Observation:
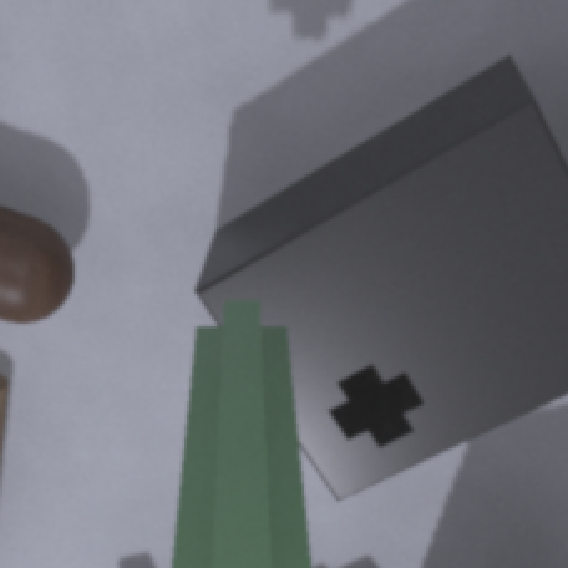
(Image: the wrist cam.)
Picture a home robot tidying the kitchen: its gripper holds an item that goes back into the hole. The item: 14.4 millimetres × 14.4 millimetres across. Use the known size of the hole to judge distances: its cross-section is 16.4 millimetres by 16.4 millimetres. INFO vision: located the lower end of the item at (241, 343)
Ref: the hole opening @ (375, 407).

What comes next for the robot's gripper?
Tilt the item's tail end 5° left and 4° away from the camera, pivoting on its tip. Turn it 32° counterclockwise, as seen from its tail end. Shift the item 24 mm right and 22 mm away from the camera. Then slide it straight in.
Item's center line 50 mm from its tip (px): (241, 497)
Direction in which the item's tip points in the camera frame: [0.00, -0.48, 0.88]
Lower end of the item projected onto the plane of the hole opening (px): (254, 285)
